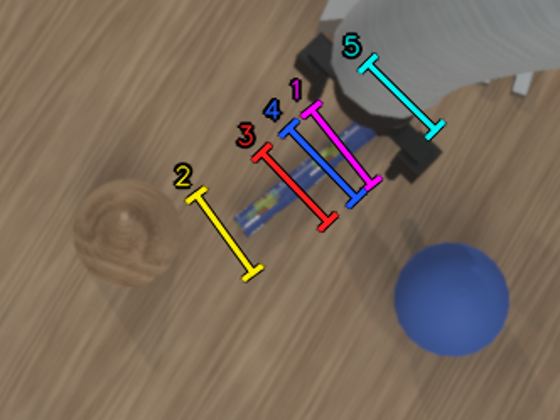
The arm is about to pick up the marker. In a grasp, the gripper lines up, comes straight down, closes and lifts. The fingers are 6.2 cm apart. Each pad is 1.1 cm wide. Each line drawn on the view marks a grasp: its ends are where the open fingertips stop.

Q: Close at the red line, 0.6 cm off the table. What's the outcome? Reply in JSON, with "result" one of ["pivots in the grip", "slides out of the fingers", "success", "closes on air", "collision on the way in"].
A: {"result": "success"}
